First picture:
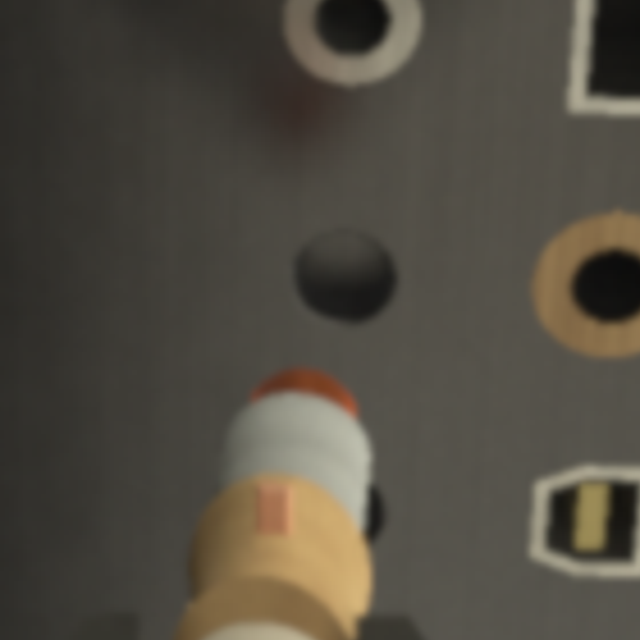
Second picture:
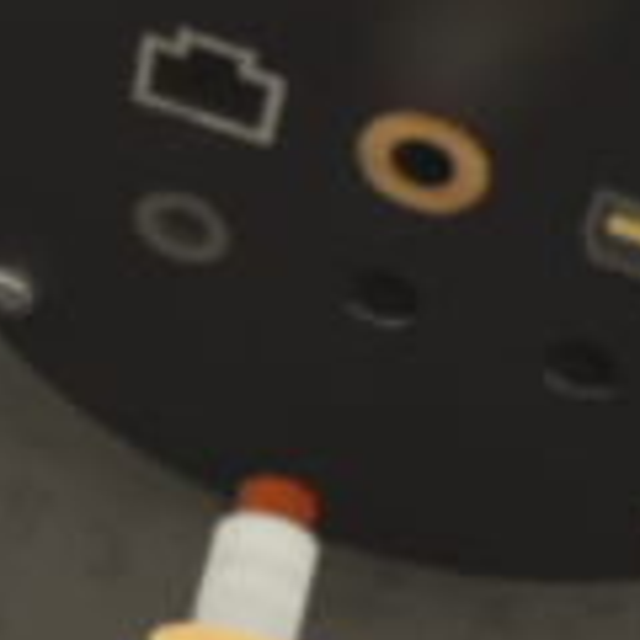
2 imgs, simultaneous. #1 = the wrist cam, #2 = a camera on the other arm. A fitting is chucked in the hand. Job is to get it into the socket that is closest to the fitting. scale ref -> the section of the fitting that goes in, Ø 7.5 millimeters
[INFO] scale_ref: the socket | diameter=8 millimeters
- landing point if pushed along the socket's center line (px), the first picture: (304, 248)
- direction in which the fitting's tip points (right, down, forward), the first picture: [0.13, -0.53, 0.84]
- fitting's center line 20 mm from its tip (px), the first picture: (275, 594)
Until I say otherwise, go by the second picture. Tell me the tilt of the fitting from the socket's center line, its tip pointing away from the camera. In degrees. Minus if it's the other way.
-4
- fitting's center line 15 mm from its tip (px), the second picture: (244, 629)
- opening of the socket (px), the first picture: (343, 279)
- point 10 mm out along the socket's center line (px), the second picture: (354, 368)
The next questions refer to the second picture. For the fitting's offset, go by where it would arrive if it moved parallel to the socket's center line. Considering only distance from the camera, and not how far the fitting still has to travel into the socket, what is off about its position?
It is too far from the camera
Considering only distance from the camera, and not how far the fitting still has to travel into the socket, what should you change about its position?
Move it closer to the camera
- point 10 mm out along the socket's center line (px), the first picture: (344, 338)
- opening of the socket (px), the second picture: (381, 297)
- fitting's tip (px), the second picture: (277, 497)
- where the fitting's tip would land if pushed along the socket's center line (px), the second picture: (351, 306)
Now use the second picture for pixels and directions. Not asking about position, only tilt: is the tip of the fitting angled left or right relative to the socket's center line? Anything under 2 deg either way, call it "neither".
left
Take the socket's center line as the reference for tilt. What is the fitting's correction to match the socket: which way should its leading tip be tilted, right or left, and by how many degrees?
Right, 6 degrees
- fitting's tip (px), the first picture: (303, 409)
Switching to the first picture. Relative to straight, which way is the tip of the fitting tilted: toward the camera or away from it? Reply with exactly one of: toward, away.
toward
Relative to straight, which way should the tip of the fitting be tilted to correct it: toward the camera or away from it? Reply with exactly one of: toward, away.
away
